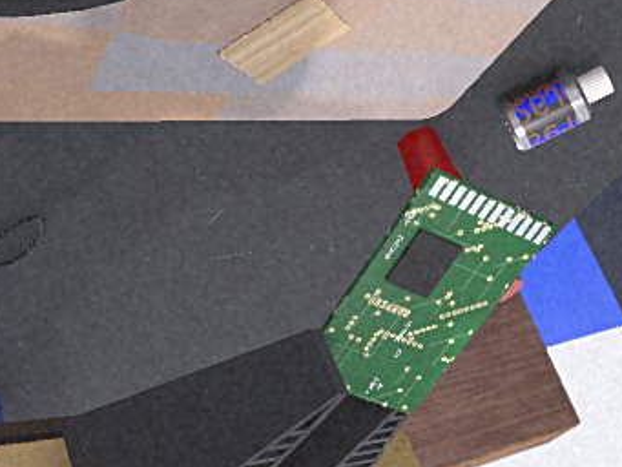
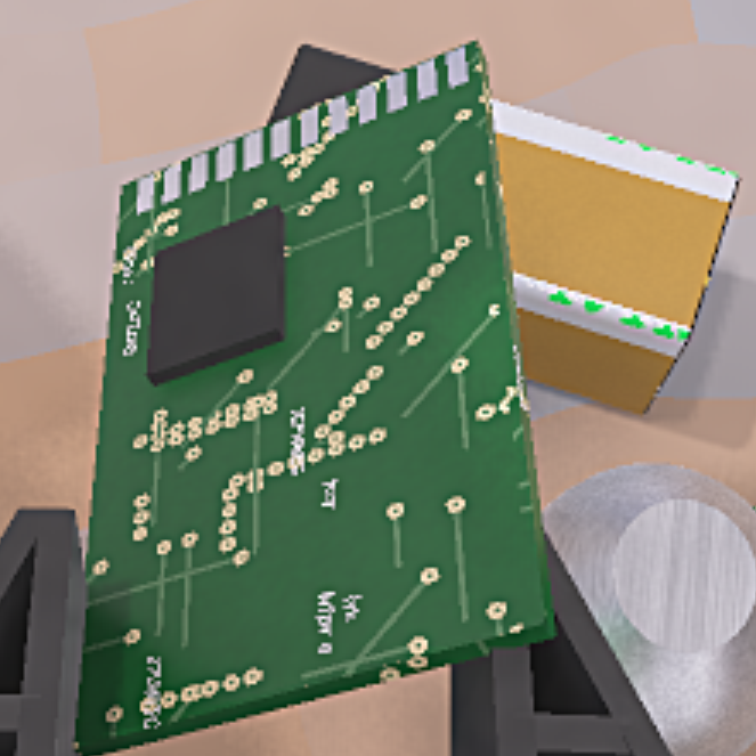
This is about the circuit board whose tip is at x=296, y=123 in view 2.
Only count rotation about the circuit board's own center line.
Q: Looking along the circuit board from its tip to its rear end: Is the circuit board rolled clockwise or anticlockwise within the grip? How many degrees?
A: Clockwise, 28 degrees
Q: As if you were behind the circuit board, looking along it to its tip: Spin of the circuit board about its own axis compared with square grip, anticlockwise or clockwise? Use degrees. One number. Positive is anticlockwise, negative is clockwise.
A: 28
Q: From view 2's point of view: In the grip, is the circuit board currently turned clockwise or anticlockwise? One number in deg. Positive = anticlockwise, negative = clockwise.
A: 28
